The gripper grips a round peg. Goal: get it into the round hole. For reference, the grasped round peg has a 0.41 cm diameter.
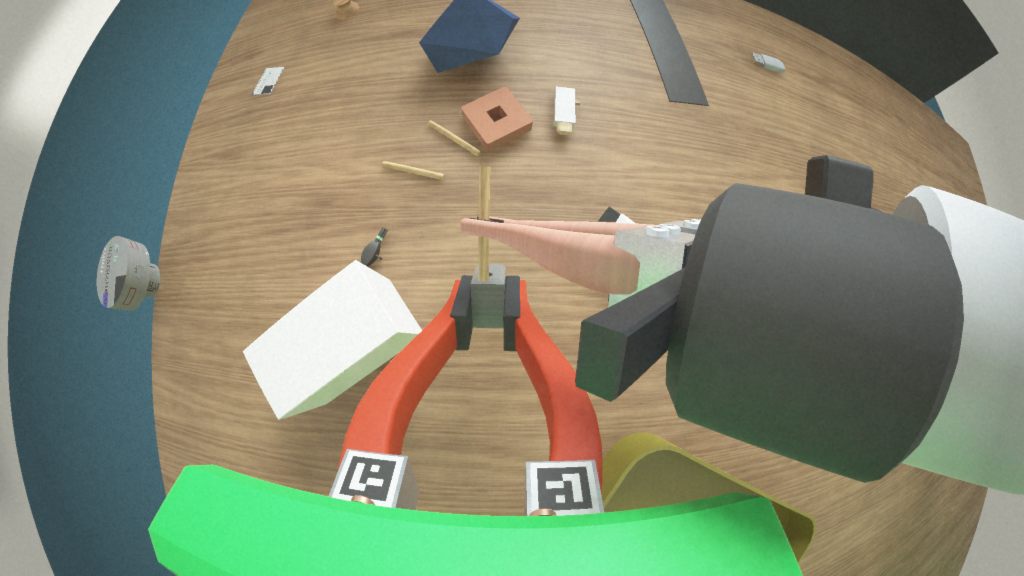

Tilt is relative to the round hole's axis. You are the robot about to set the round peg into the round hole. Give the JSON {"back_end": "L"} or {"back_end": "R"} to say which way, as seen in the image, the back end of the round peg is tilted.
{"back_end": "R"}

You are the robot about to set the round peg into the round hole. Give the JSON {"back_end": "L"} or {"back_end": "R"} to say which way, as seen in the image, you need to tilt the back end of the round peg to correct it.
{"back_end": "L"}

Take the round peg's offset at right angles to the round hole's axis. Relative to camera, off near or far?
Near

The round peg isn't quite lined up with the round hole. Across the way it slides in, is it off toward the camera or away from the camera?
toward

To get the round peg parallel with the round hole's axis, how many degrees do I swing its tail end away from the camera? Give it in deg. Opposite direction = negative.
-6

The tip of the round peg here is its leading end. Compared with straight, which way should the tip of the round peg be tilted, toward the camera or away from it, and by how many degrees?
Away from the camera, 6°
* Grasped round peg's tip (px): (483, 279)
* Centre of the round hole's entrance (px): (486, 274)
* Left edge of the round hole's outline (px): (481, 274)
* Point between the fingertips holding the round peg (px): (472, 224)
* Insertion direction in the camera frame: [-0.01, 0.91, 0.41]
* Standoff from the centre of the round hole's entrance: 3.2 mm
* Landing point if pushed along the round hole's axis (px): (483, 287)
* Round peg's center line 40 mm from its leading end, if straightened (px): (481, 178)
